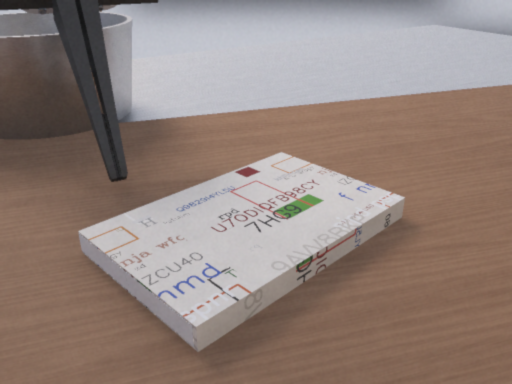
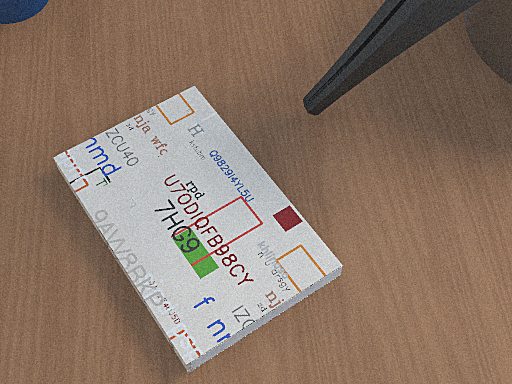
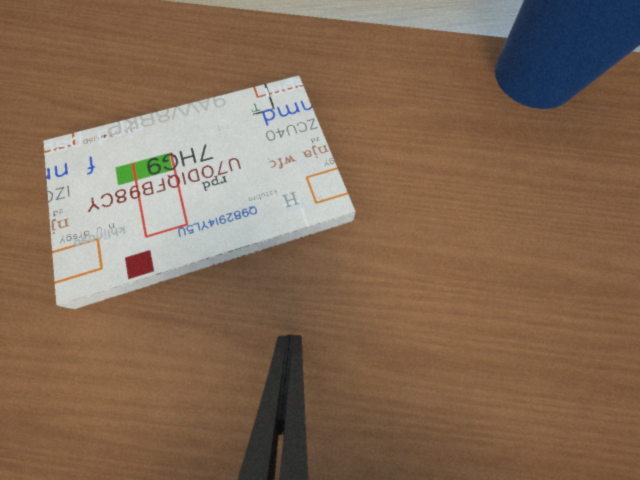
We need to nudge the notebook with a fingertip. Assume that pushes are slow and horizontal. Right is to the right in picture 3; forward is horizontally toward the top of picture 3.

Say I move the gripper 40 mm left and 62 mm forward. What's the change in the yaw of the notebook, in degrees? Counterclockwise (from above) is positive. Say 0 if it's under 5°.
0

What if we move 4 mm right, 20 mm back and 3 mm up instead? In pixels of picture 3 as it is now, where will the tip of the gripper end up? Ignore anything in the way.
(298, 398)
